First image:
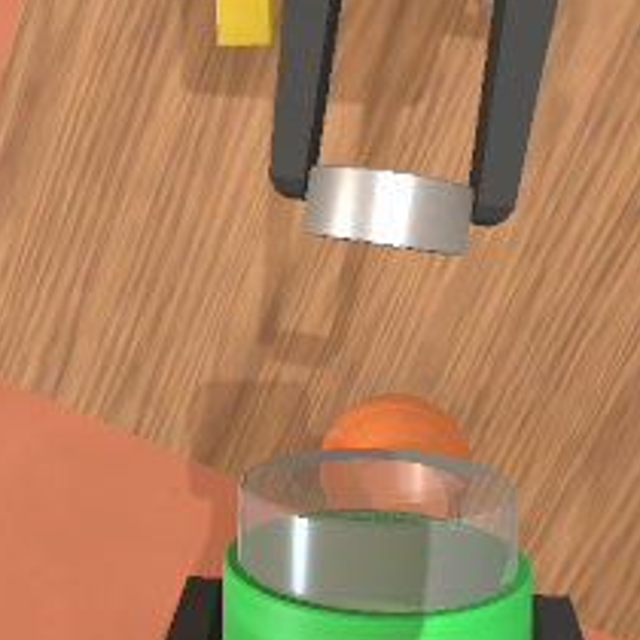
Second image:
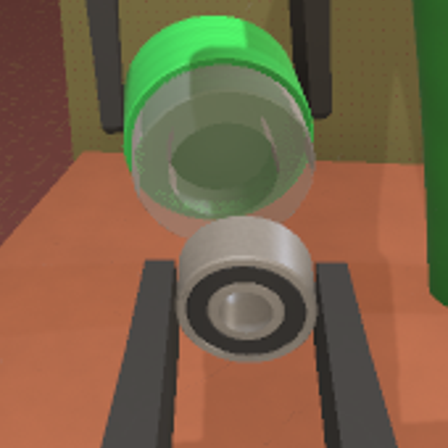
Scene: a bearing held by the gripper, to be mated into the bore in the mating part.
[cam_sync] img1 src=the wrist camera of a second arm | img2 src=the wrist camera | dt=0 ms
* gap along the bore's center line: 25.1 mm
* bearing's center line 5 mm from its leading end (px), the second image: (245, 299)
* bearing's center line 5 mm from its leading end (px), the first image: (389, 196)
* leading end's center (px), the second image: (245, 269)
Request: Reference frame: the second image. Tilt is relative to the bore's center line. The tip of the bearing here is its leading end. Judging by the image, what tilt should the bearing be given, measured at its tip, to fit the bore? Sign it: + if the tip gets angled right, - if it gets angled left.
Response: -7°
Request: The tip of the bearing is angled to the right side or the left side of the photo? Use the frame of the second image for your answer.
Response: It is angled to the right side.
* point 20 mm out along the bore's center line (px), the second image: (241, 260)
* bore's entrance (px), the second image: (224, 170)
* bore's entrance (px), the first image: (377, 479)
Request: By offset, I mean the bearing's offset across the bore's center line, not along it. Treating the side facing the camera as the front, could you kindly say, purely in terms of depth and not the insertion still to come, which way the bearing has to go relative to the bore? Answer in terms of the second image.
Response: Toward the back
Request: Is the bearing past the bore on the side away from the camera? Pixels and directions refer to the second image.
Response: No
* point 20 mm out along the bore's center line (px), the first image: (380, 291)
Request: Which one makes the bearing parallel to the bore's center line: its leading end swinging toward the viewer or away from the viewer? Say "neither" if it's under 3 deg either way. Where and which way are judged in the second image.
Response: neither
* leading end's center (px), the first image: (382, 244)
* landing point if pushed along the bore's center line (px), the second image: (223, 154)
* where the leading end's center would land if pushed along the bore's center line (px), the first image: (378, 487)
